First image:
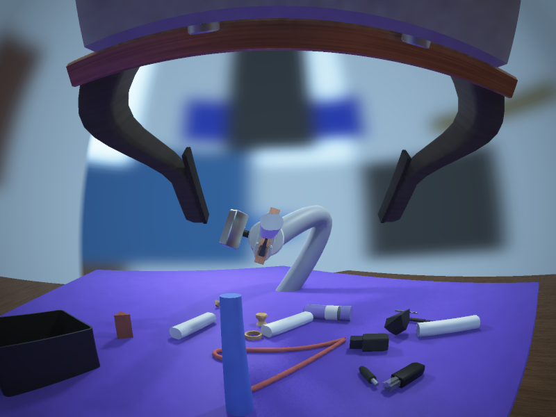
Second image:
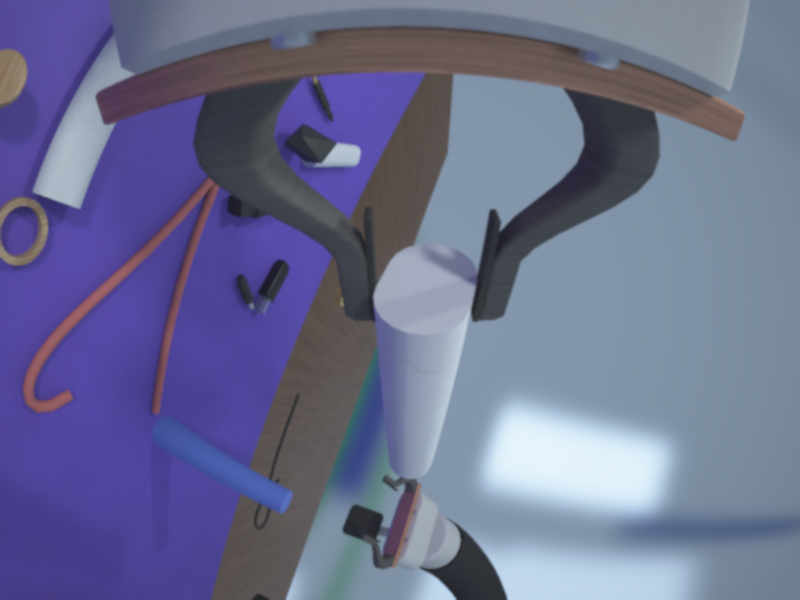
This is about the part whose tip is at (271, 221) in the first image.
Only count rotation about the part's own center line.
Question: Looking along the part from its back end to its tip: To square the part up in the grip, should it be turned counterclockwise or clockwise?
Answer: Counterclockwise
